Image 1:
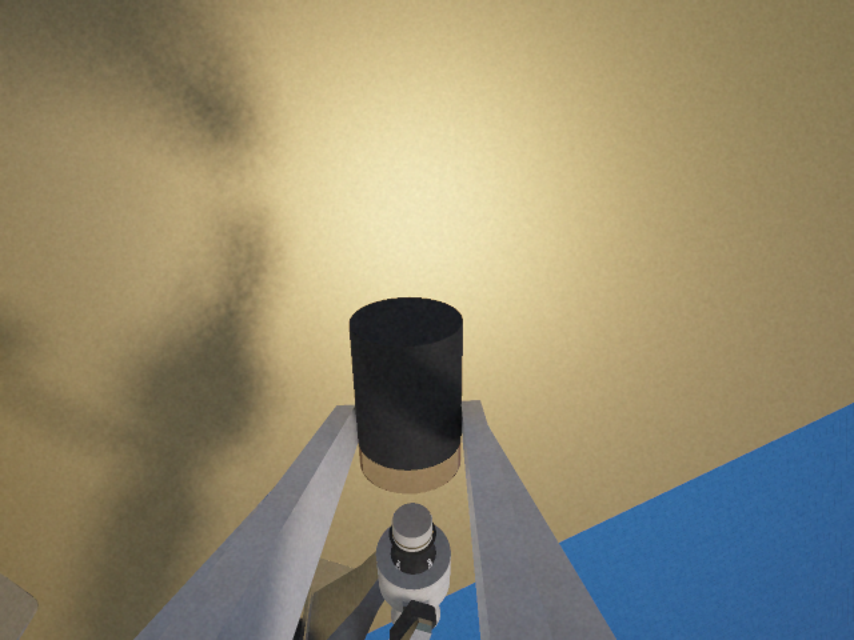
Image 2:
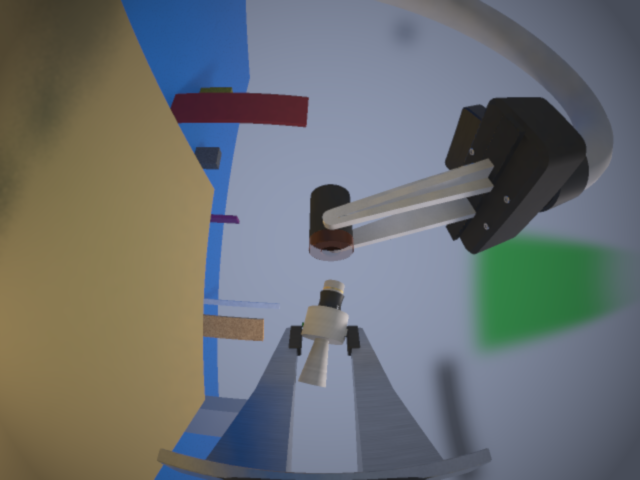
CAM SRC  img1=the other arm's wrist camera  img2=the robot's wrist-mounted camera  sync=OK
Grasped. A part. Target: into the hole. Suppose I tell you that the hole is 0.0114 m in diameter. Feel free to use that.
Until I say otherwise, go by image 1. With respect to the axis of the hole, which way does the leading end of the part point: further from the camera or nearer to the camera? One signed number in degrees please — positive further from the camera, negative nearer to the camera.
-12.6

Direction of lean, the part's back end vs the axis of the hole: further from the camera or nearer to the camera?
further

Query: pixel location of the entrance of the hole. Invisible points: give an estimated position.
[410, 459]

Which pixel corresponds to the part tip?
[412, 519]

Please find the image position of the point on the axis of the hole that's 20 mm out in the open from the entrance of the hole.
[412, 517]

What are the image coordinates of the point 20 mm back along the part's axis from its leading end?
[413, 558]

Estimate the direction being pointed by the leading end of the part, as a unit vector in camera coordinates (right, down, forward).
[-0.02, -0.79, -0.61]

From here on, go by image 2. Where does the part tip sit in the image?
[334, 283]

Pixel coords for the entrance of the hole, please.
[331, 251]

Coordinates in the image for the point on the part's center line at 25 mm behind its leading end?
[324, 327]

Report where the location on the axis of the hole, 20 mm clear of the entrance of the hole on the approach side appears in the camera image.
[331, 284]

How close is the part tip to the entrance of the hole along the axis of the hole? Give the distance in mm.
20 mm

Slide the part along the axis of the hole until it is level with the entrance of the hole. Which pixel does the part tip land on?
[333, 251]

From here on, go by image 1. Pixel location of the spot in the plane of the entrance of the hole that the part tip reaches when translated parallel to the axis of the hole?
[410, 463]

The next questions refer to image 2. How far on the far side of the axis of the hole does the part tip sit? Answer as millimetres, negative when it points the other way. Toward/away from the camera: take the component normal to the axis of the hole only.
0
